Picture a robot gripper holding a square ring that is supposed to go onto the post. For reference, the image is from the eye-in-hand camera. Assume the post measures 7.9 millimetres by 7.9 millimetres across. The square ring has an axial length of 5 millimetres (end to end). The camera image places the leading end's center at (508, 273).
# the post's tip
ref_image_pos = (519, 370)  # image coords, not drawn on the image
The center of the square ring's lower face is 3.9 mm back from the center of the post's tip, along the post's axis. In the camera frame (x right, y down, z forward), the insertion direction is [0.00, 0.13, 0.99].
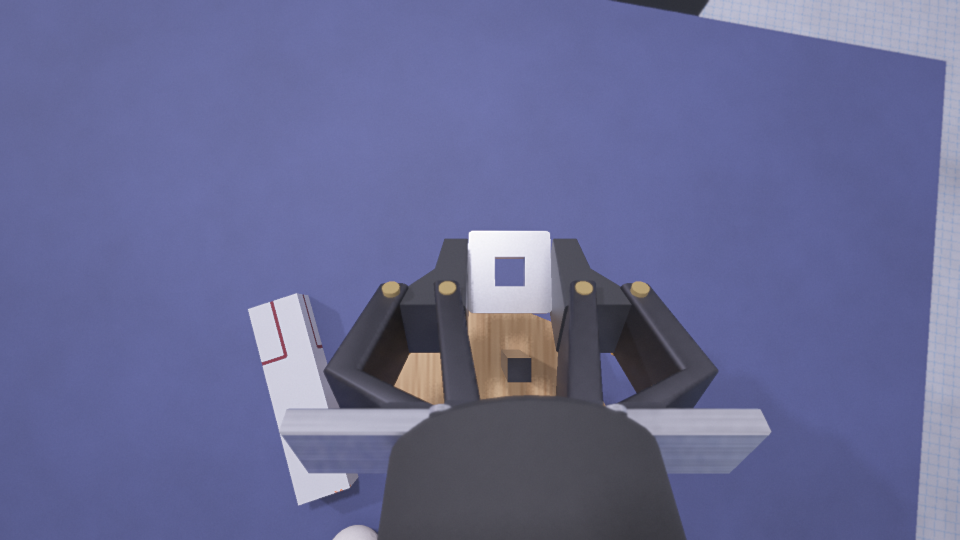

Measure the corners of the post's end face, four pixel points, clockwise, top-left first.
(507, 357), (531, 357), (531, 382), (507, 382)
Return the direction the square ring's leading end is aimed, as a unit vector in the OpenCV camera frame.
[0.00, 0.16, 0.99]
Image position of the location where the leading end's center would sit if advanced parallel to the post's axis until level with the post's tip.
(508, 274)
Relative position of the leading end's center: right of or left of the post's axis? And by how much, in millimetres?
3.5 mm left
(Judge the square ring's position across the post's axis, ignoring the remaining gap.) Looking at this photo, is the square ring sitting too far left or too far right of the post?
It's sitting too far left.
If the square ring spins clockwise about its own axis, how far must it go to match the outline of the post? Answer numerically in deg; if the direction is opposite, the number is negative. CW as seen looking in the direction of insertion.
0
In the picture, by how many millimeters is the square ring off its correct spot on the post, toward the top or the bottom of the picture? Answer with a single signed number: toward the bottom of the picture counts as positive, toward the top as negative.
-31.6 mm
